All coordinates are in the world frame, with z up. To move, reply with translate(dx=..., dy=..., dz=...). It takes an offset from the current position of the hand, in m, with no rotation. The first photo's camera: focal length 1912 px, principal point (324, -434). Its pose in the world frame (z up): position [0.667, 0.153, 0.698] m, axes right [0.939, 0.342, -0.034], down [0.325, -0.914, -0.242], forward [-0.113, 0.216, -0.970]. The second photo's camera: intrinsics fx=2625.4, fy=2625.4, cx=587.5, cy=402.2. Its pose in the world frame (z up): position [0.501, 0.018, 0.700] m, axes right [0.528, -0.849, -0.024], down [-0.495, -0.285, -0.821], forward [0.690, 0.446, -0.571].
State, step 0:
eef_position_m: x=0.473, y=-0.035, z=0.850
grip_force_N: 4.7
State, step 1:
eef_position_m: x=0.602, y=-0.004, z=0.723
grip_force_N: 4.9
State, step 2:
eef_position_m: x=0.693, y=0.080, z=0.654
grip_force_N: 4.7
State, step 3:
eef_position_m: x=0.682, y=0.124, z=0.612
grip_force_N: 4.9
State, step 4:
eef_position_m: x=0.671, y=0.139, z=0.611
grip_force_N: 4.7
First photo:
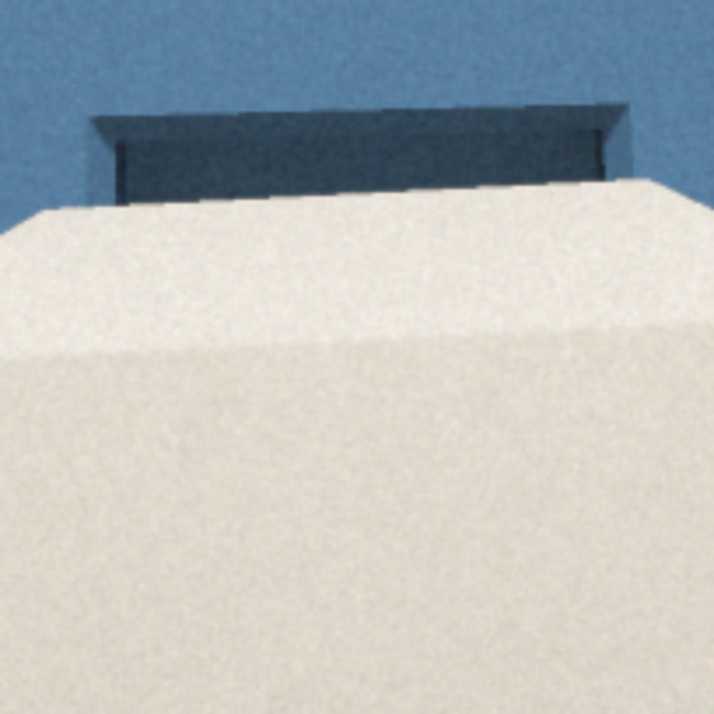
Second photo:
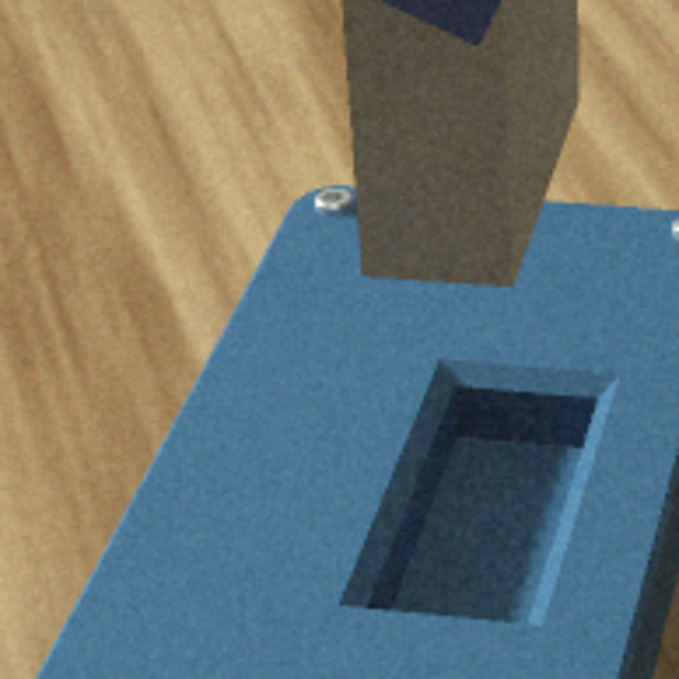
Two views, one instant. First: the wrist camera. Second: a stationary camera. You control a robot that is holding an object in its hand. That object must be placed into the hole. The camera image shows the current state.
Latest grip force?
4.7 N
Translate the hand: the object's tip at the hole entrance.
translate(dx=0.000, dy=0.001, dz=-0.034)
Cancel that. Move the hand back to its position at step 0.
translate(dx=-0.198, dy=-0.174, dz=0.239)
